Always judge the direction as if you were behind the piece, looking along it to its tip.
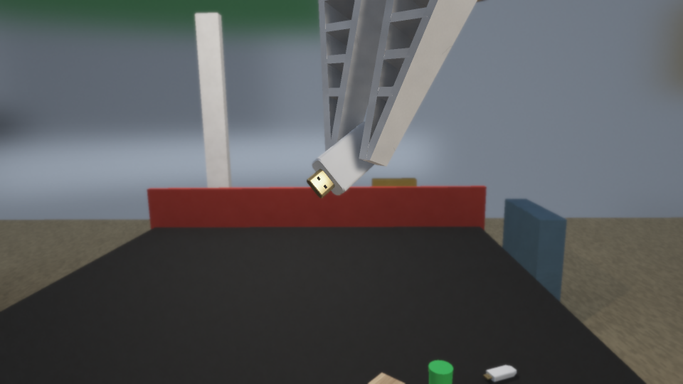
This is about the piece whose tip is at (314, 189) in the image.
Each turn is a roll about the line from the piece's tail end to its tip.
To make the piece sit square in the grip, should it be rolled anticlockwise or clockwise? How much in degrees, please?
31 degrees anticlockwise
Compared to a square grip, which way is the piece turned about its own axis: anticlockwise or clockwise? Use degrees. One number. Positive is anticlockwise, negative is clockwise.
-31
